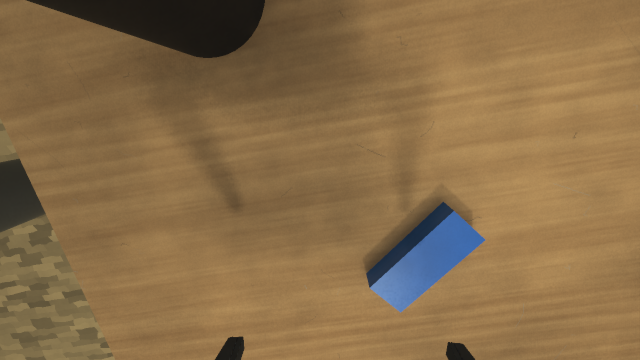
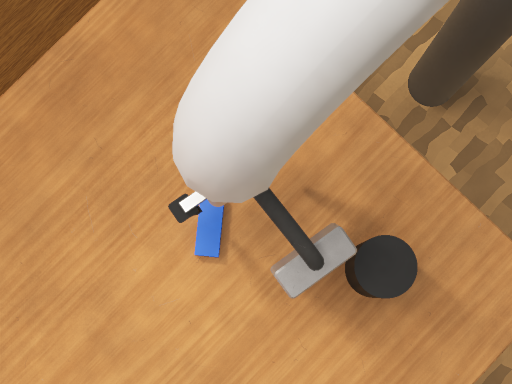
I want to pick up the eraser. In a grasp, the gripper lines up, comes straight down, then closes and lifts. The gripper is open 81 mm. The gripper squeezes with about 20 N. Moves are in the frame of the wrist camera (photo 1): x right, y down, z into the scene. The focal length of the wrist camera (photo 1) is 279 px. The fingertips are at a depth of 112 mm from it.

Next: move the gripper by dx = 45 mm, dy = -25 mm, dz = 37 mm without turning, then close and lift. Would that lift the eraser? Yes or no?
Yes
